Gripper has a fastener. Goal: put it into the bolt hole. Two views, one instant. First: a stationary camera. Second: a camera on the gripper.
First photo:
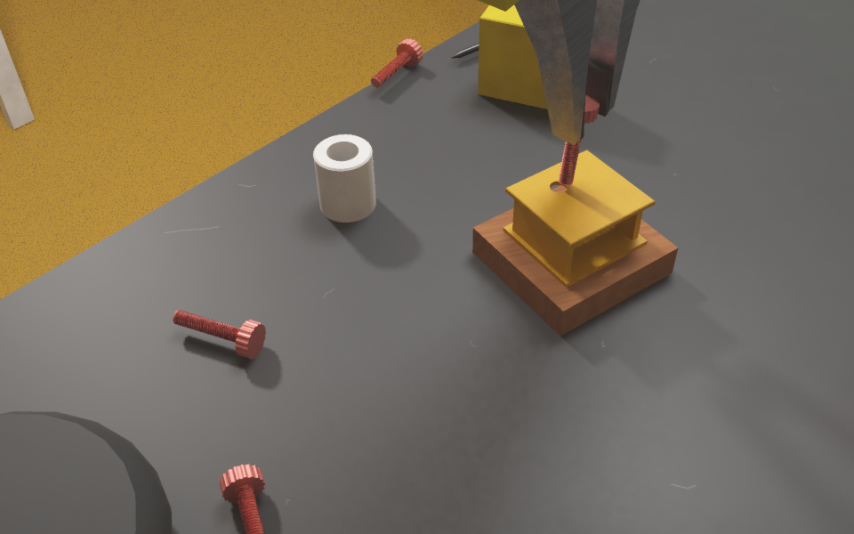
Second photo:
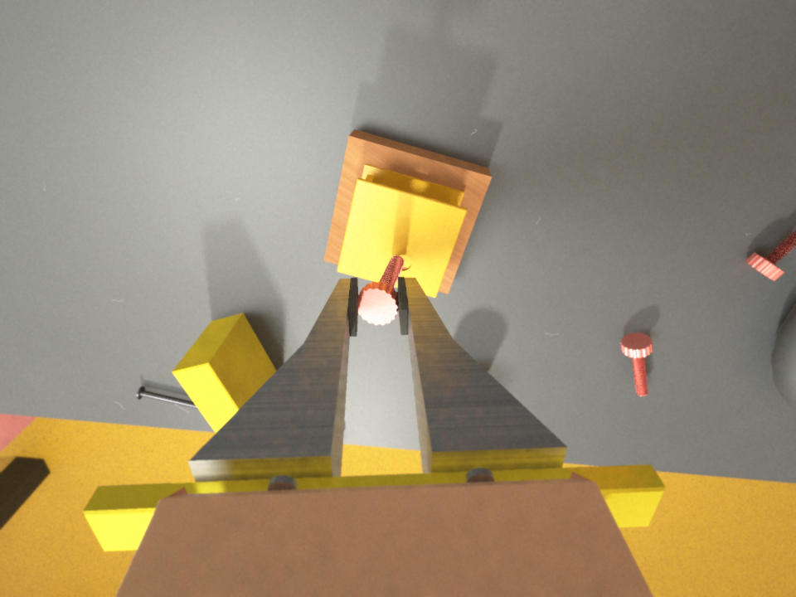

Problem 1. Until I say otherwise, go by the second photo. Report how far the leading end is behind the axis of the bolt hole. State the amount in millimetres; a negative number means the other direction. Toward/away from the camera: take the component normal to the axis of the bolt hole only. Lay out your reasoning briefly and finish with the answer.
The second photo: leading end at (397, 261), bolt hole at (402, 263)
The first photo: leading end at (565, 181), bolt hole at (558, 186)
Let g be the gap along the axis, d the offset away from the second photo's camera, and s the offset to the right in the second photo
s ≈ -2.3 mm
In the second photo it looks -0.3 mm out along the axis: 0.44 g + 0.9 d + 0.01 s = -0.3
In the first photo it looks 2.3 mm out along the axis: 0.77 g + 0.4 d - 0.49 s = 2.3
Solving: g = 2.3 mm, d = -1.4 mm
Final answer: -1.4
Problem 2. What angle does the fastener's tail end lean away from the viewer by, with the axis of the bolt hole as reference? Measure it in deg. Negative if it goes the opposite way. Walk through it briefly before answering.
Leading end at (397, 261)
30 mm back along its center line: (380, 298)
If it were straight, that would be at (391, 299)
The difference has a component of 1.4 px away from the viewer
At about 2.49 px/mm, that's 1.4 / 2.49 = 0.6 mm
Its tail end leans asin(0.6 / 30) = 1° that way, so its leading end points toward the viewer
Final answer: +1
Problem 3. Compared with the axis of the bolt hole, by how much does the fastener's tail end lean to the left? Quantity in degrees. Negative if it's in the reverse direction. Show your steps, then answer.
Leading end at (397, 261)
30 mm back along its center line: (380, 298)
If it were straight, that would be at (391, 299)
The difference has a component of 10.7 px to the left
At about 2.9 px/mm, that's 10.7 / 2.9 = 3.7 mm
Its tail end leans asin(3.7 / 30) = 7° that way, so its leading end points to the right
Final answer: +7
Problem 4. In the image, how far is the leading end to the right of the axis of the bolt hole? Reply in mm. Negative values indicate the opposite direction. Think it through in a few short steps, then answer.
Leading end at (397, 261), bolt hole at (402, 263)
Gap along the axis ≈ 2.2 mm
Pushed straight in, it lands at (397, 259)
Its miss has a component of 5.8 px to the left
Scale that way ≈ 2.46 px/mm
Offset = 5.8 / 2.46 = 2.4 mm
Final answer: -2.4
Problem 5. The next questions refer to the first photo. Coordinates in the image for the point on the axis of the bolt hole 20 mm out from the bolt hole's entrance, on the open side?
(562, 146)
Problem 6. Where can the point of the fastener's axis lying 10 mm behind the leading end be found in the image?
(569, 160)
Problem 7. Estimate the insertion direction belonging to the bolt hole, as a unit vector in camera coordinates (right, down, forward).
[0.02, 0.71, 0.70]
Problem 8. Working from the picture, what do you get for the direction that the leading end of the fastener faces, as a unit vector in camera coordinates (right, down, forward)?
[-0.06, 0.77, 0.63]
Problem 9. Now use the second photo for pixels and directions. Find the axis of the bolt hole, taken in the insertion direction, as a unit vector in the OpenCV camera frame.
[0.07, -0.50, 0.86]
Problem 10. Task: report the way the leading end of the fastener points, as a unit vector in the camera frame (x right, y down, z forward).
[0.19, -0.50, 0.85]
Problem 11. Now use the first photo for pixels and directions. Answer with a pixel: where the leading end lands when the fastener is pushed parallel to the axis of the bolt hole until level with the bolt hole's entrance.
(565, 185)
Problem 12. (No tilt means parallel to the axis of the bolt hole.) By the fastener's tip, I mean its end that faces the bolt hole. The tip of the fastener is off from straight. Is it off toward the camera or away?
toward
